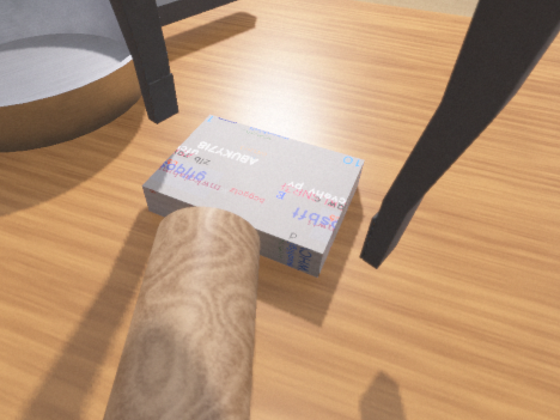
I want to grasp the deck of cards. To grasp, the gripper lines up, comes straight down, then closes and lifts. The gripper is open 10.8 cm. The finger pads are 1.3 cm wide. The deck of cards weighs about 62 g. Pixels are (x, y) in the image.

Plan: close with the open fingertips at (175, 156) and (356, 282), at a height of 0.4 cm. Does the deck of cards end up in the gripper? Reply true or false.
true
